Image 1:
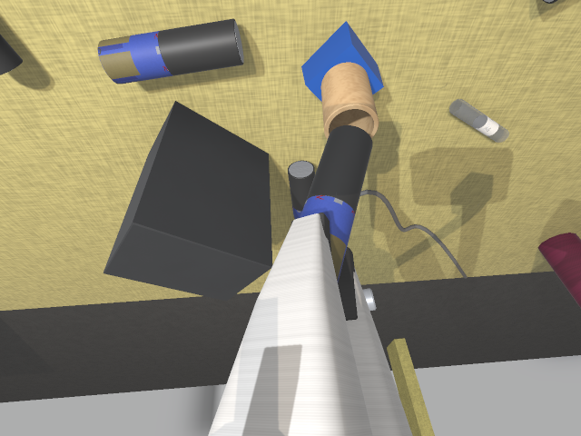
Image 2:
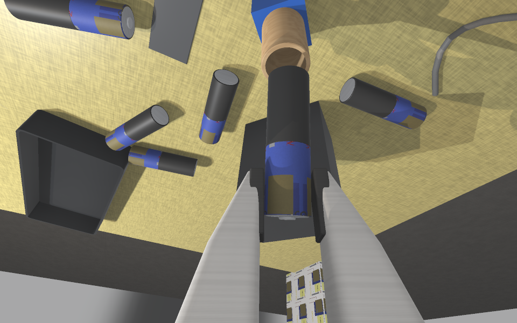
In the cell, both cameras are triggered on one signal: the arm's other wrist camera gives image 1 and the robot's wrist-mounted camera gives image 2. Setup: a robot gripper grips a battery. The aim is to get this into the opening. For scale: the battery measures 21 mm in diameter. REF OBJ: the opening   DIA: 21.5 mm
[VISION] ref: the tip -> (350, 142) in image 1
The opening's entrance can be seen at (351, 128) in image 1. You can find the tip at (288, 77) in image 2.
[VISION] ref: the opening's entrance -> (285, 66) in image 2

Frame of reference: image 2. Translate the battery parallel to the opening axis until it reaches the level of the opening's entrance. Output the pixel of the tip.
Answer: (287, 68)
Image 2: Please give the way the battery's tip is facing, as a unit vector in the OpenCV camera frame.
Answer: [0.04, -0.96, 0.27]
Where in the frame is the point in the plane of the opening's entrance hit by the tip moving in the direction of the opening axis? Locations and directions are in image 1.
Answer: (348, 131)
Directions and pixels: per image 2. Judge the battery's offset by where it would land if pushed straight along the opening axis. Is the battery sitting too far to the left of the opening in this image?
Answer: No
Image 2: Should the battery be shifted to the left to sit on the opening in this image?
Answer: Yes
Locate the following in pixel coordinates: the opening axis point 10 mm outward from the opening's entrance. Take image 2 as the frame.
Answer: (286, 78)
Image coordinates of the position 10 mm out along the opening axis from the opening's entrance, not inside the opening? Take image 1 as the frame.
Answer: (353, 142)
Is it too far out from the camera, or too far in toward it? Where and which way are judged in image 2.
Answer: Too far out from the camera, 1.8 mm.
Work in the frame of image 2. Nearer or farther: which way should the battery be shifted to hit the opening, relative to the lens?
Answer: Nearer
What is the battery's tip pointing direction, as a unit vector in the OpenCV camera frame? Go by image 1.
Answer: [0.31, -0.85, 0.43]
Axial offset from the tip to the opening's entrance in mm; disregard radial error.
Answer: 7.3 mm
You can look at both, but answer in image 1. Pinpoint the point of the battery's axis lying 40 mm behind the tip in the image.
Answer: (328, 213)
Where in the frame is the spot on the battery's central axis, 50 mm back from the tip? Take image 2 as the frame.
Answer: (287, 172)
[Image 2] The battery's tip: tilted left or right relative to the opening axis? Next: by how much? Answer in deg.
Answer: Right, 4°
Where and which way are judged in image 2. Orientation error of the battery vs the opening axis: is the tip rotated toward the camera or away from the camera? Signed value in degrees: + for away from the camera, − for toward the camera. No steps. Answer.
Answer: -18
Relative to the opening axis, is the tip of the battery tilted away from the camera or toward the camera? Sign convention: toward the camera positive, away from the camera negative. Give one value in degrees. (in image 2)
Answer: 18
